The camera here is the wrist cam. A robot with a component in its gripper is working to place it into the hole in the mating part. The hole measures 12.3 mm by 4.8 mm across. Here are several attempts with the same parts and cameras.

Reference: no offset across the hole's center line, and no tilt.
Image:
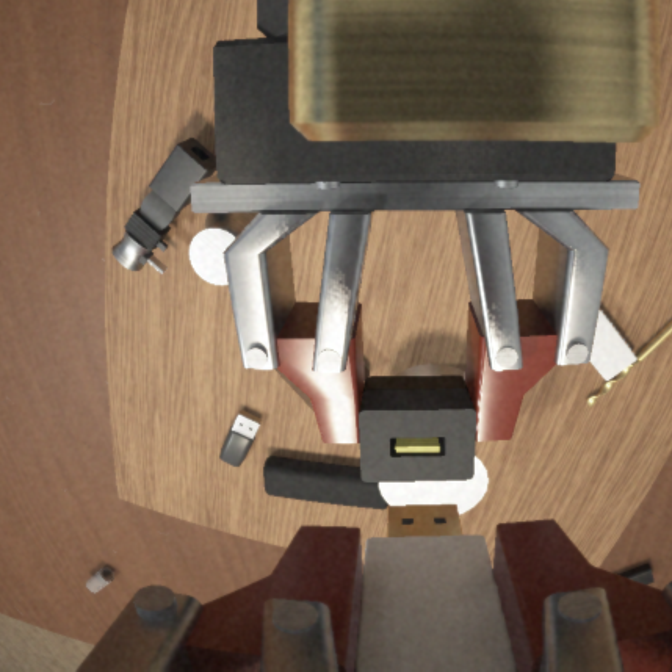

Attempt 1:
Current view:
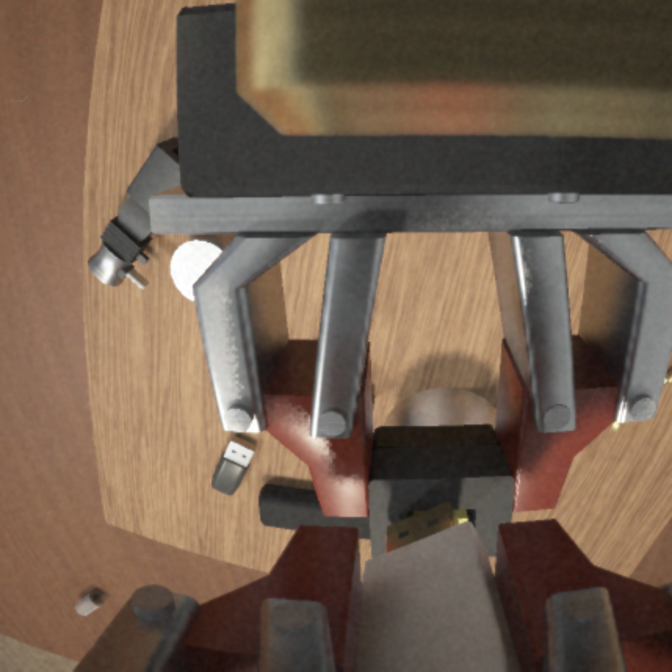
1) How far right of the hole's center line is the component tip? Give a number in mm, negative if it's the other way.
-3.4
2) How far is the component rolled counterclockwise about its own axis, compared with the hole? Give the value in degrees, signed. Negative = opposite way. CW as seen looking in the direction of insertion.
25
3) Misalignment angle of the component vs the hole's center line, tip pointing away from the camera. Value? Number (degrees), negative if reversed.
5
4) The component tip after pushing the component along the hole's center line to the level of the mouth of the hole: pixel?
[422, 519]
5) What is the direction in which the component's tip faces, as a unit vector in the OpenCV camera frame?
[-0.01, 0.04, 1.00]
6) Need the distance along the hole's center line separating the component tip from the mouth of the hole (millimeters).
1.1 mm

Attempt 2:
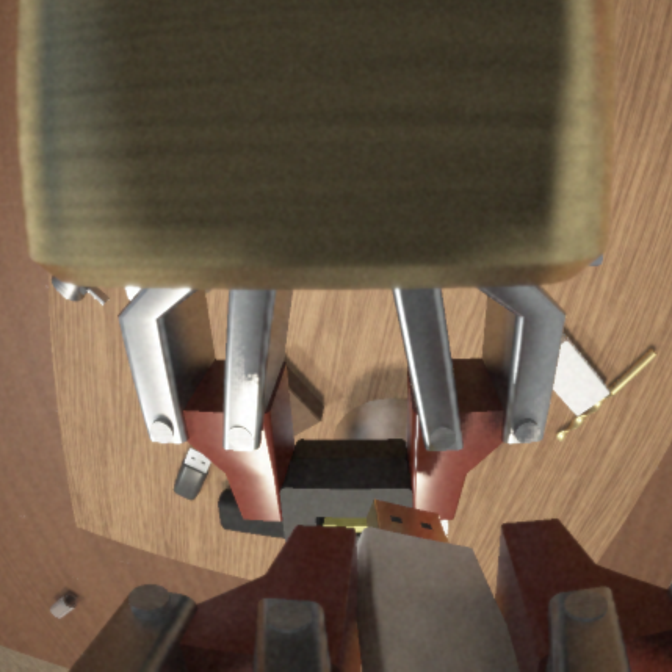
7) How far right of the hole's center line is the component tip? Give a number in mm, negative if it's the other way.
10.1
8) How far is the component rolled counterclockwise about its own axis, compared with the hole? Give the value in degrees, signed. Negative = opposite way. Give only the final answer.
-20
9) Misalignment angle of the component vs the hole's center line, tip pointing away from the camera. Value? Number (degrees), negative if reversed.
0
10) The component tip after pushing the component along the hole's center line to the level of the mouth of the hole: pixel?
[400, 489]
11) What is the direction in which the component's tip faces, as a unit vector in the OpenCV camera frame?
[-0.13, -0.04, 0.99]
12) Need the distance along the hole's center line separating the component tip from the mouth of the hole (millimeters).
9.8 mm

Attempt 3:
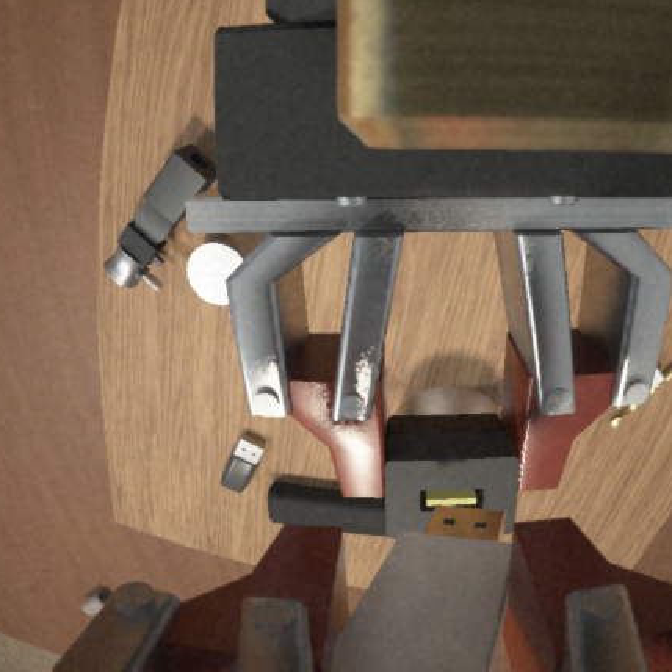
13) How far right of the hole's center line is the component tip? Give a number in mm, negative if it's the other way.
2.7
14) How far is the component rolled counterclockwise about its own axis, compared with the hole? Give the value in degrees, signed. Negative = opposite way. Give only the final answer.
0
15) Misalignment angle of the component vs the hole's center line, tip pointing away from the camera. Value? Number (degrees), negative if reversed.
4
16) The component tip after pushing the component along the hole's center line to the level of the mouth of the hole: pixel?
[464, 490]
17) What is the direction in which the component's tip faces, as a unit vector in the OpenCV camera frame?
[0.28, -0.02, 0.96]
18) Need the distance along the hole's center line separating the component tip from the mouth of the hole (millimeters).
10.3 mm

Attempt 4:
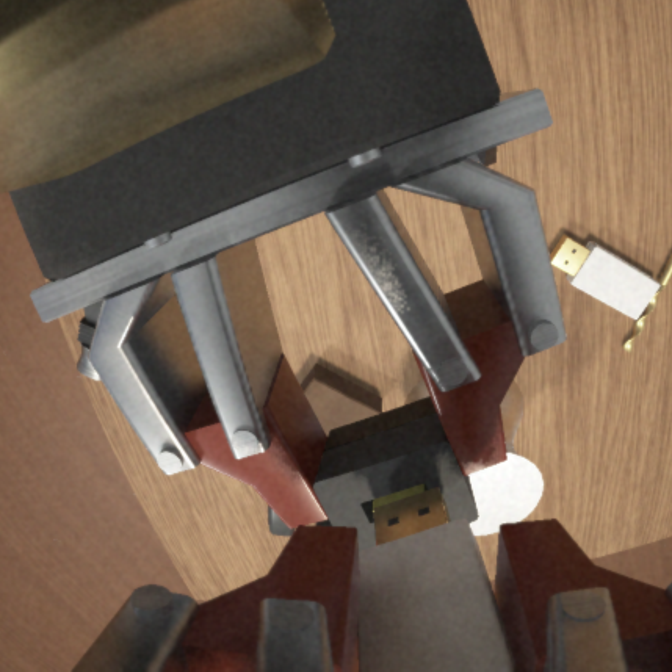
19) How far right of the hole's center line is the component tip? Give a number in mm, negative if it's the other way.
2.2
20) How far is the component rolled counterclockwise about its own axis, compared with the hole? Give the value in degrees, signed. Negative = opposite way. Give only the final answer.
-1
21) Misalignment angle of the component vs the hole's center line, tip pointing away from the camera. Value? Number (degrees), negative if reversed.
-5
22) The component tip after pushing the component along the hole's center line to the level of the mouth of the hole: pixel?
[409, 500]
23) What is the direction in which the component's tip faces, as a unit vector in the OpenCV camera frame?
[-0.09, -0.14, 0.99]
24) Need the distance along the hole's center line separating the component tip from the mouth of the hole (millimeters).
2.0 mm

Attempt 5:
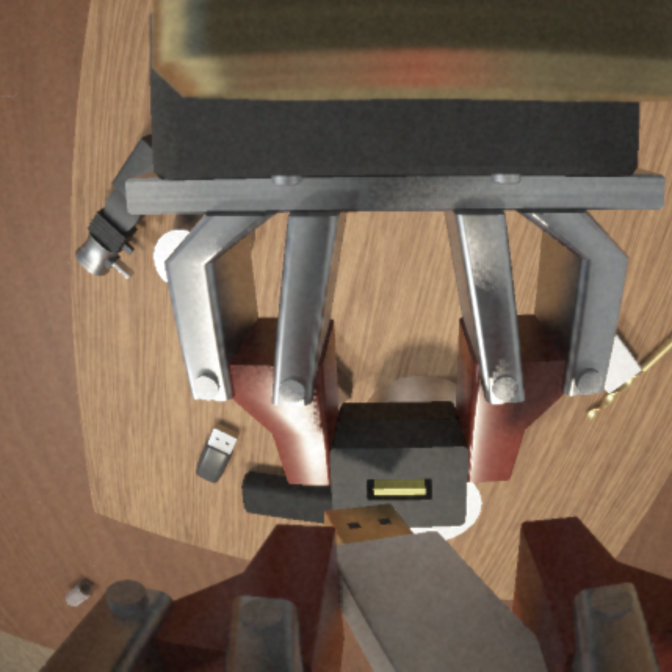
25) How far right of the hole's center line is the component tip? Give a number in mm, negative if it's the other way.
-7.4
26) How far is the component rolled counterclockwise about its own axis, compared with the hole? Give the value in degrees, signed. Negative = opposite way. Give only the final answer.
-5
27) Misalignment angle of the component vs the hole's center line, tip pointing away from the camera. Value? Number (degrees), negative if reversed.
0
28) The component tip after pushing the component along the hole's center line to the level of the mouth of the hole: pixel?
[359, 490]
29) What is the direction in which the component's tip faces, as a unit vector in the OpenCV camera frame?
[-0.40, -0.07, 0.92]
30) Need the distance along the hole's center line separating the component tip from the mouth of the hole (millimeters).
9.4 mm

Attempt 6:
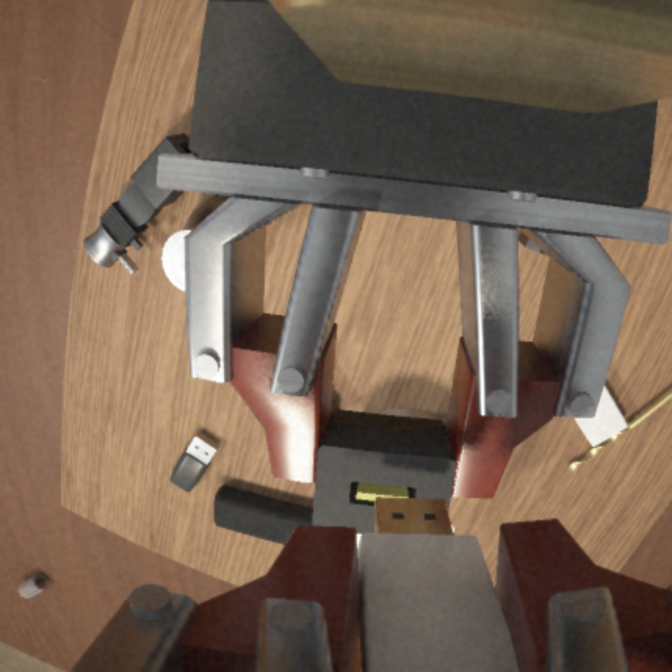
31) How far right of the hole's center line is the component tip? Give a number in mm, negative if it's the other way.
4.7
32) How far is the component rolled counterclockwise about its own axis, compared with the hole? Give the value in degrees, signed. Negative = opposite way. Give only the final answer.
0
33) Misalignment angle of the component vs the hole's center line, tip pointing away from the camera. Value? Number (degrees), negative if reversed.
-9
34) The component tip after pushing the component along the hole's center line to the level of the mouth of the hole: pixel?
[407, 489]
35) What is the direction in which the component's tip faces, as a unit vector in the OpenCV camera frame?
[-0.10, -0.13, 0.99]
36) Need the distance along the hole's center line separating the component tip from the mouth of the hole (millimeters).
7.6 mm

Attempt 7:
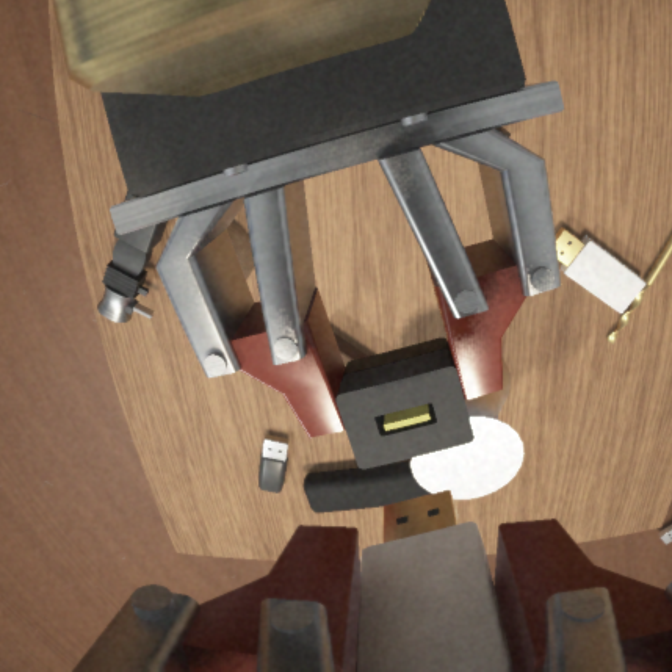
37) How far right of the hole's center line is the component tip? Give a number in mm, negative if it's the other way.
1.8
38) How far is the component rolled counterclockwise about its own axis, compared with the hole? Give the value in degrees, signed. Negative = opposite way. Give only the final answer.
2
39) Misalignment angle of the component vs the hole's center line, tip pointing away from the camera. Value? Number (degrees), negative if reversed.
-5
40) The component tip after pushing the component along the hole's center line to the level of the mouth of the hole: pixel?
[416, 451]
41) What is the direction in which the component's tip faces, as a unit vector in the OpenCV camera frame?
[-0.03, -0.13, 0.99]
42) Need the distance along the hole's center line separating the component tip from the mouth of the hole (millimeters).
22.4 mm
